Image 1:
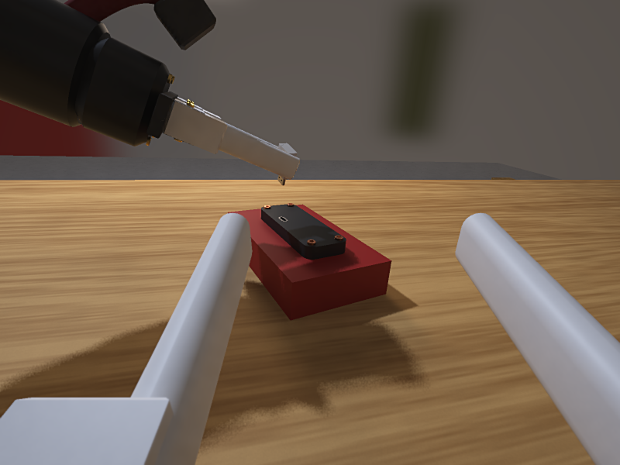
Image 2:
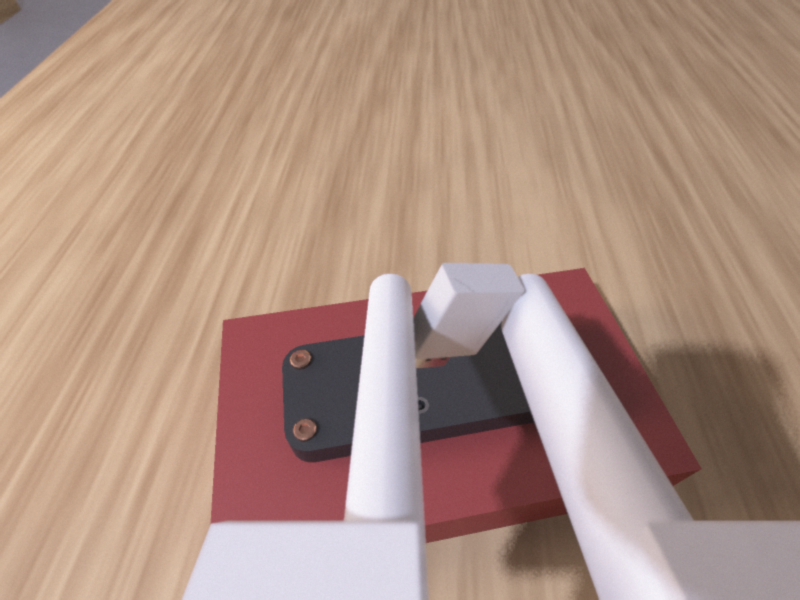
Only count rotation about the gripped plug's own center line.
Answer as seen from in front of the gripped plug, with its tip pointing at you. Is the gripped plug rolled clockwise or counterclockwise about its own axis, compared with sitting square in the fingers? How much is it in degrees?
Clockwise, 17 degrees

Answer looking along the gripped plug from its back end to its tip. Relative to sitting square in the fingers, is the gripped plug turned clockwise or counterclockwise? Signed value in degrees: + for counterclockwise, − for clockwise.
+17

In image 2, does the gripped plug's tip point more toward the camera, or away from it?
Away
